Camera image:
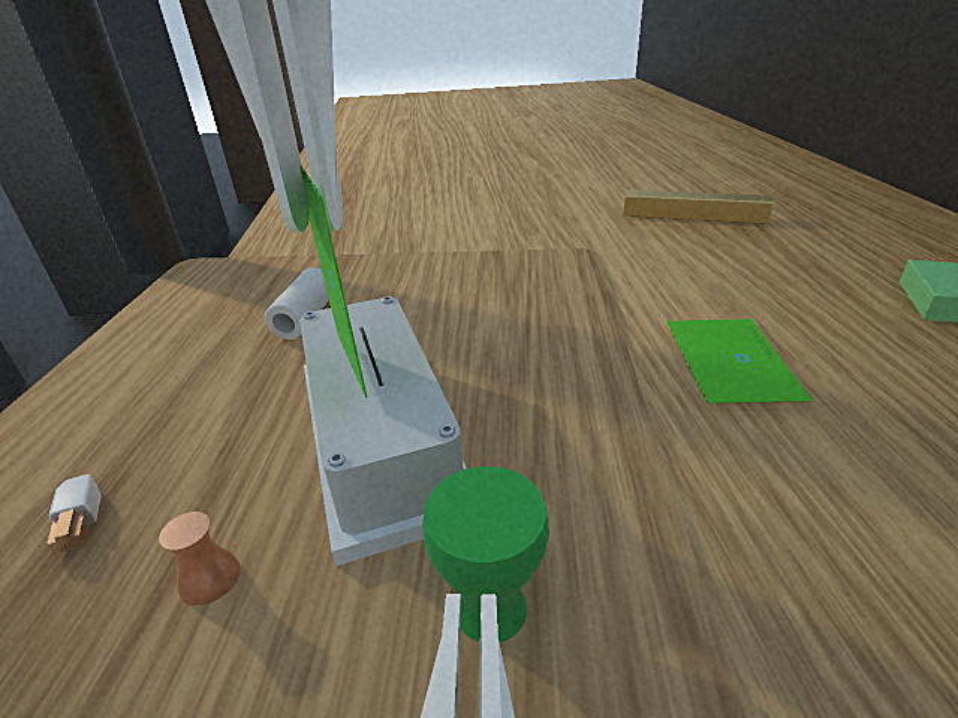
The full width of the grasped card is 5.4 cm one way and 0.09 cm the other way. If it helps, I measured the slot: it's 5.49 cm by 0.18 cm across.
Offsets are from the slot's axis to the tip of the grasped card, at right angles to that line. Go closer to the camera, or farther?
Farther.

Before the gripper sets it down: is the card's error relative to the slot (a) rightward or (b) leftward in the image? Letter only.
b

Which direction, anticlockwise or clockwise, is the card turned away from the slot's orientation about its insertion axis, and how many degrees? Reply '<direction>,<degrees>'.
anticlockwise,5

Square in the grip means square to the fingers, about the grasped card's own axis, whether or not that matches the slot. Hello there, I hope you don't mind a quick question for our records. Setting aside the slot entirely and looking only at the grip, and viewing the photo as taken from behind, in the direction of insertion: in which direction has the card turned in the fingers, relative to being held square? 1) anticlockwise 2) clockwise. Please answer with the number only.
1

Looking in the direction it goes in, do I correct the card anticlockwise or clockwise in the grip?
clockwise
